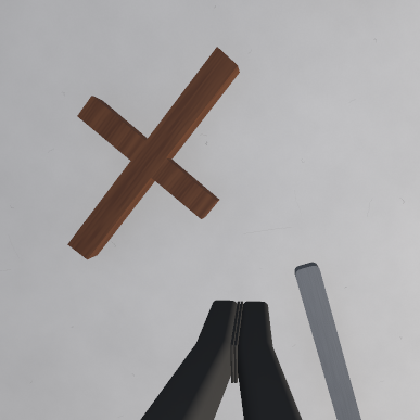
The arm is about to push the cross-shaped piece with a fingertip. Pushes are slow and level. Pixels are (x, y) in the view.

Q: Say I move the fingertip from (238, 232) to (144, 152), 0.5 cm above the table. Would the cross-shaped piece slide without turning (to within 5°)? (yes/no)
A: yes
